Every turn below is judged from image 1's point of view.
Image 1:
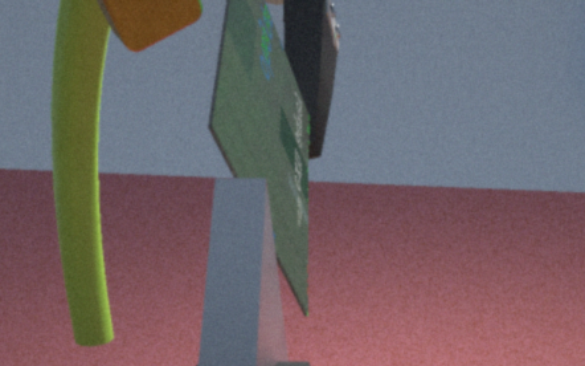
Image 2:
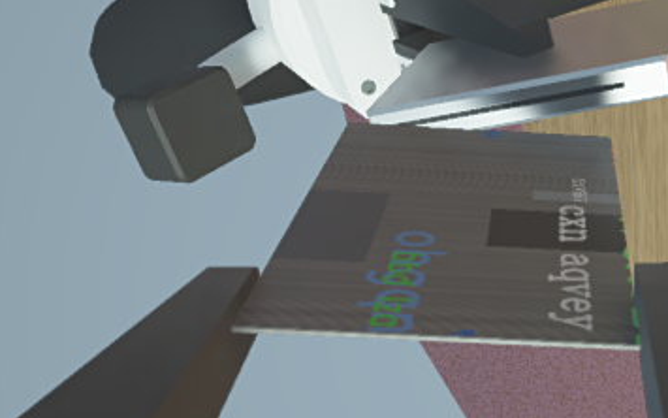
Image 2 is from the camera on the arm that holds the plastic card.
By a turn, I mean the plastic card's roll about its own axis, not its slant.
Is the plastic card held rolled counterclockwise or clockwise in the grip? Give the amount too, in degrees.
4° counterclockwise
